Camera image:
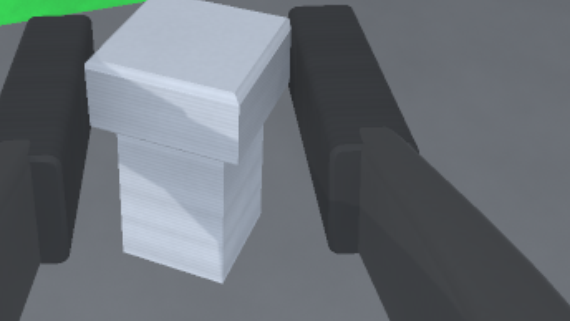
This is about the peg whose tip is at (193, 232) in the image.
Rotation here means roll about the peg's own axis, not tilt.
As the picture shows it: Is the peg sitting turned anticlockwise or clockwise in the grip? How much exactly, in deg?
Clockwise, 25 degrees
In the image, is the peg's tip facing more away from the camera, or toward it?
Away
